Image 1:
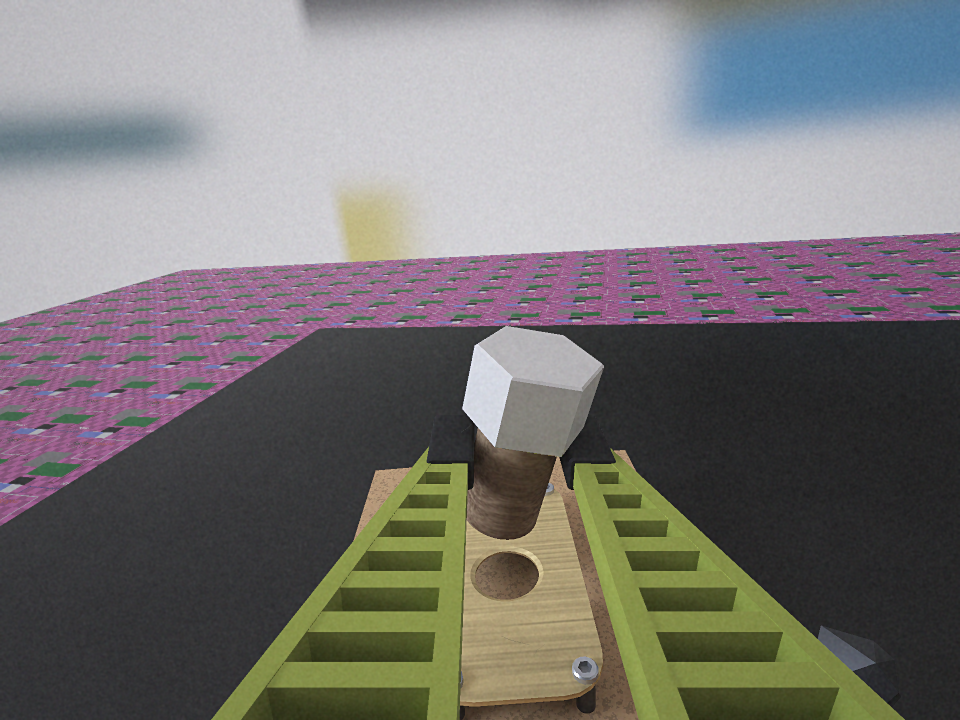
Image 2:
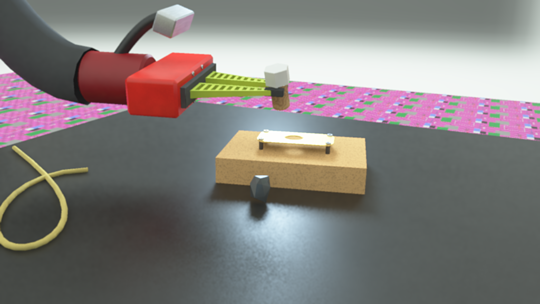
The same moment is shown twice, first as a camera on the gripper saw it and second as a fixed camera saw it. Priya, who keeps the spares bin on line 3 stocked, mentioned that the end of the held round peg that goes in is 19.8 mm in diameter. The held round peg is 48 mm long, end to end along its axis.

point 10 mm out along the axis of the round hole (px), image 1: (504, 546)
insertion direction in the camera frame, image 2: [-0.02, 0.96, 0.29]
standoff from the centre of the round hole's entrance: 34.0 mm
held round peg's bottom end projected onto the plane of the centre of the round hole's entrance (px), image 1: (507, 612)
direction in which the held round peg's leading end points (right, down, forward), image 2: [0.14, 0.85, 0.51]
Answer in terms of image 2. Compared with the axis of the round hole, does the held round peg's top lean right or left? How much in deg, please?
8.6° left
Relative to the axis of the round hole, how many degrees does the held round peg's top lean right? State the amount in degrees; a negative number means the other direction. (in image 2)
-8.6
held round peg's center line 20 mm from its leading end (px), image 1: (513, 455)
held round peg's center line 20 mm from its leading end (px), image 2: (279, 91)
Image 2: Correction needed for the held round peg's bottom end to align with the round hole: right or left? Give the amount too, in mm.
15.2 mm right
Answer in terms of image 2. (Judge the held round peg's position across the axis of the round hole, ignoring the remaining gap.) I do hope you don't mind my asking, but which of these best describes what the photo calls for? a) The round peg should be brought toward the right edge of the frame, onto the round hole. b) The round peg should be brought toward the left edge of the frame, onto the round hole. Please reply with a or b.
a
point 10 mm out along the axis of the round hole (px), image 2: (294, 129)
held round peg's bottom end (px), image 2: (281, 107)
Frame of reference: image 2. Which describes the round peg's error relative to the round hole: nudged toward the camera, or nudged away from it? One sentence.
It's nudged away from the camera.
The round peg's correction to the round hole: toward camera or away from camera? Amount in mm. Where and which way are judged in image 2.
Toward camera, 2.6 mm.
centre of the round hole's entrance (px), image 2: (293, 137)
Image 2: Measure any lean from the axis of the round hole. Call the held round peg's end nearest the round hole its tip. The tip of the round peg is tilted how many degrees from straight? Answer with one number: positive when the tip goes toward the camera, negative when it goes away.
-14.5°
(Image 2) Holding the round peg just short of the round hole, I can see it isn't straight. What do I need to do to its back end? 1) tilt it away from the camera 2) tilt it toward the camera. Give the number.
1
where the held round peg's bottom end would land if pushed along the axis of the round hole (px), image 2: (280, 136)
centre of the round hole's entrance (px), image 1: (506, 572)
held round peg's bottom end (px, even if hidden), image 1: (497, 515)
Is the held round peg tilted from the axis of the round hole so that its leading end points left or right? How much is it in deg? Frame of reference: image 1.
15.2° left
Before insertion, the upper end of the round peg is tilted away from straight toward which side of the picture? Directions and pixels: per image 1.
Right
